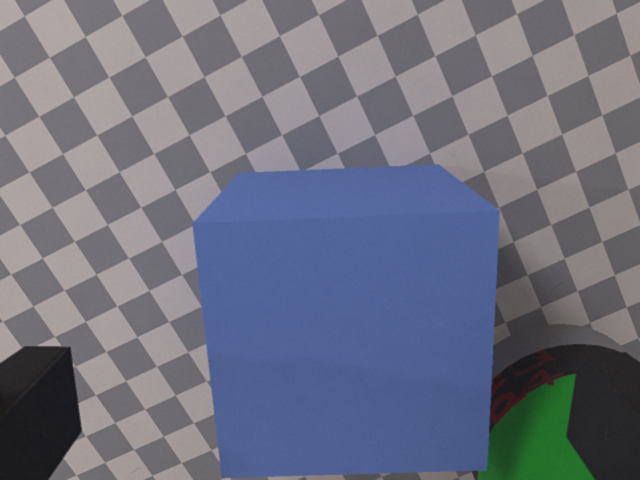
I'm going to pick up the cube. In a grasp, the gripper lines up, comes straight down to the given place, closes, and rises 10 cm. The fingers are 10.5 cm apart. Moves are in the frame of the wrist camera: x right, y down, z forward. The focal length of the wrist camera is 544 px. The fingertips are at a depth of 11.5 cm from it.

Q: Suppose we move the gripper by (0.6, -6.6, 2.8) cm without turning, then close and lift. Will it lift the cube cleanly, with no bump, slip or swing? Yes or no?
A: No
